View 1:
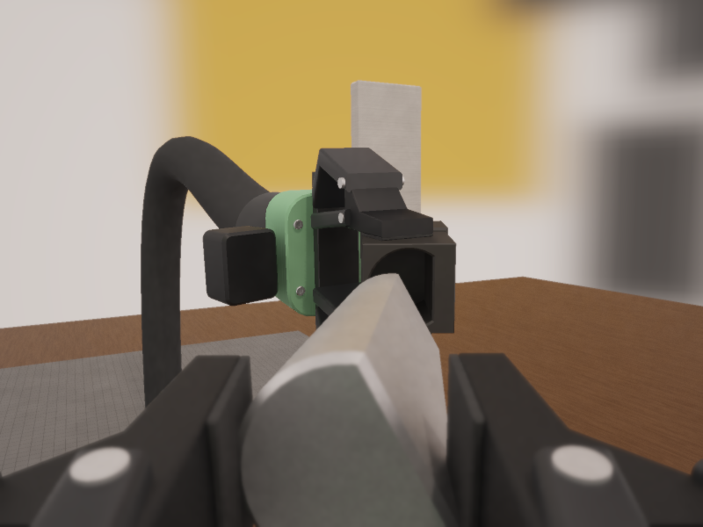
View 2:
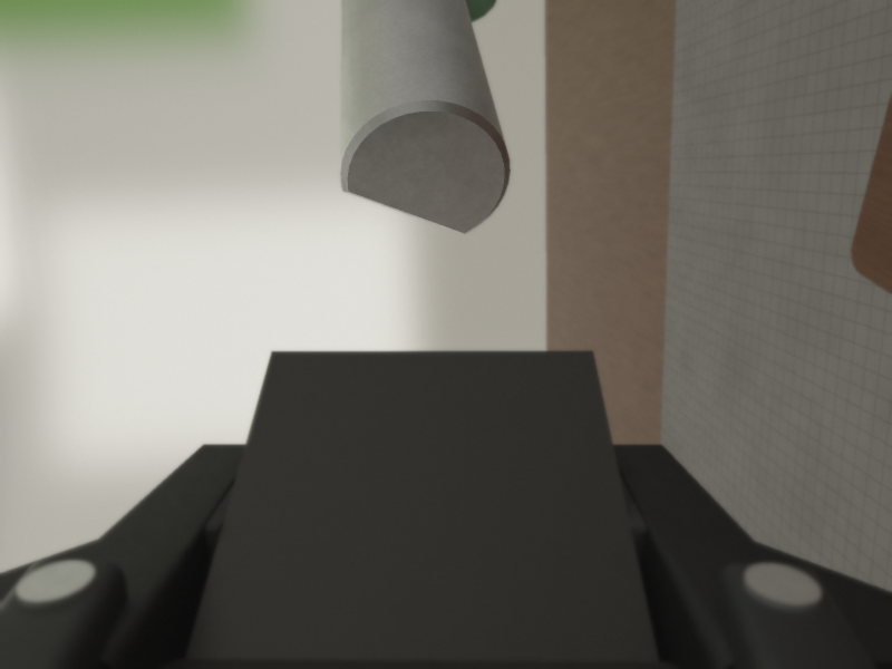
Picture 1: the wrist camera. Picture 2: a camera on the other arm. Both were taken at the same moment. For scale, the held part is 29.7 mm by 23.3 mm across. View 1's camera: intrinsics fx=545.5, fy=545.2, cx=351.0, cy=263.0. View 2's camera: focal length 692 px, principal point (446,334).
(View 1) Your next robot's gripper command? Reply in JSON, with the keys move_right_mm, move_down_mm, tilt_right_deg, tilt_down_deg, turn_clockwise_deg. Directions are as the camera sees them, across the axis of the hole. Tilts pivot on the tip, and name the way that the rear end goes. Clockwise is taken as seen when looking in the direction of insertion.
{"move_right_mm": 8.0, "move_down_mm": 2.2, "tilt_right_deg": 5, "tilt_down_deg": 6, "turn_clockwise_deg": 28}
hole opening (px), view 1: (408,289)
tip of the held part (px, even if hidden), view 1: (392,324)
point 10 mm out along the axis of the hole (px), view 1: (410,296)
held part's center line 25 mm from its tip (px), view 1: (386,344)
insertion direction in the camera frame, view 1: [0.04, -0.19, 0.98]
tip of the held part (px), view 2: (426,182)
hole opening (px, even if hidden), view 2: (435,447)
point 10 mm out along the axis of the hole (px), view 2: (436,389)
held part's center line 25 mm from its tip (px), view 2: (416,107)
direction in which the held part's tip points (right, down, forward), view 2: [0.10, 0.74, -0.67]
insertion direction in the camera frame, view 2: [-0.01, 0.68, -0.73]
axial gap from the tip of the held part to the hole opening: 51 mm
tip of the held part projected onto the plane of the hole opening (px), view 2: (414,406)
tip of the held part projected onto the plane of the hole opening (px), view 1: (387,283)
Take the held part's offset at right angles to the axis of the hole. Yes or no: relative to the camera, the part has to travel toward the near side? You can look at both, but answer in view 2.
No
